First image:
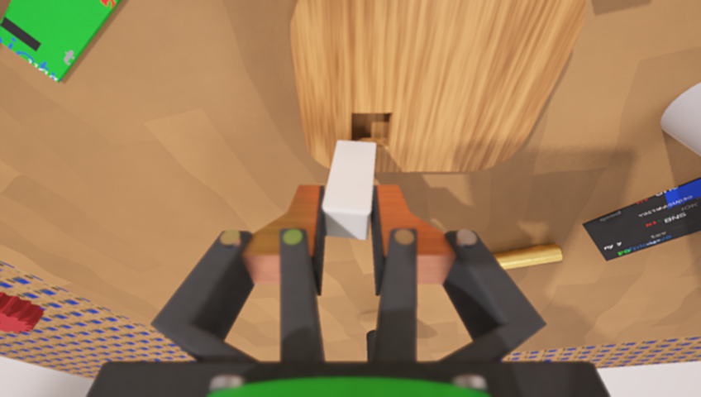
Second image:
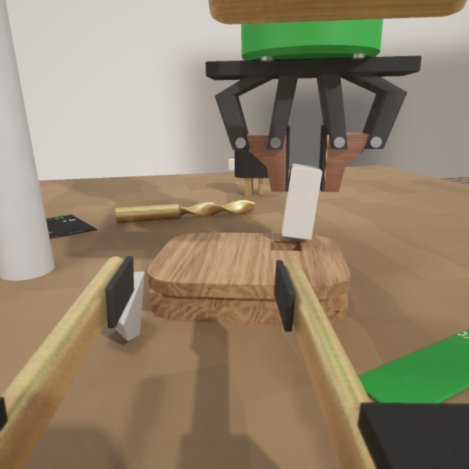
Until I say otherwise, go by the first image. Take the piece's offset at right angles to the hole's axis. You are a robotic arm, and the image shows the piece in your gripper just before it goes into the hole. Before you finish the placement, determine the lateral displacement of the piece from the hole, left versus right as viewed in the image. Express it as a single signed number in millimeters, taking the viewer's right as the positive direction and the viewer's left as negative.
-5.8 mm
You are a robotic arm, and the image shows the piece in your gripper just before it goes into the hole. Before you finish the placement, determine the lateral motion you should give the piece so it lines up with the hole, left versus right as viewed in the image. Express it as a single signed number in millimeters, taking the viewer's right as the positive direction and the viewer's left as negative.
+5.8 mm
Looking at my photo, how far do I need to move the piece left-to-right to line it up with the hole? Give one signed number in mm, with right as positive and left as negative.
+5.8 mm
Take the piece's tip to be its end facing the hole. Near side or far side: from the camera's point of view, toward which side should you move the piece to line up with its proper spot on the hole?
Near side
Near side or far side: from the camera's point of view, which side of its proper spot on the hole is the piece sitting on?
Far side
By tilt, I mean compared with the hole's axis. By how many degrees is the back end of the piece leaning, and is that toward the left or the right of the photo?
6°, toward the left.
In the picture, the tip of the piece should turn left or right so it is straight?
left
